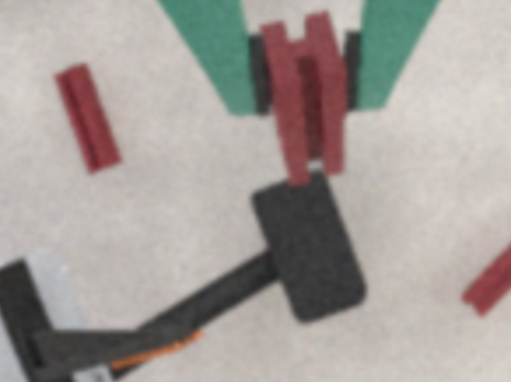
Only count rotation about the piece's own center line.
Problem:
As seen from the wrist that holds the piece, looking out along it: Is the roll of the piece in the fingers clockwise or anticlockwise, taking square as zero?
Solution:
Anticlockwise

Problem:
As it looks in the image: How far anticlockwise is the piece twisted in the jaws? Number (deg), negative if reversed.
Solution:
12

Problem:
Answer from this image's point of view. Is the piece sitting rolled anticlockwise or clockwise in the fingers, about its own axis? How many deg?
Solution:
12° anticlockwise
